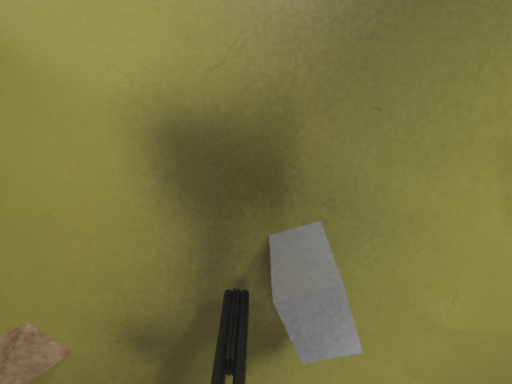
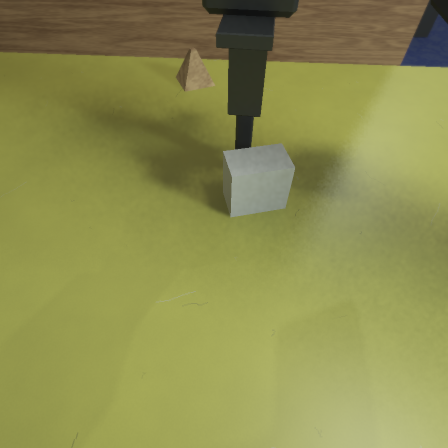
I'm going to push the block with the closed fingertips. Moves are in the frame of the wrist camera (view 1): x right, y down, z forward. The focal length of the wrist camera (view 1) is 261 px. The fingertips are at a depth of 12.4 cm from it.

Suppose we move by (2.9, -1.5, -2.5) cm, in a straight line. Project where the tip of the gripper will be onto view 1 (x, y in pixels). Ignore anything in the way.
(307, 283)

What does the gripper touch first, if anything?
The block
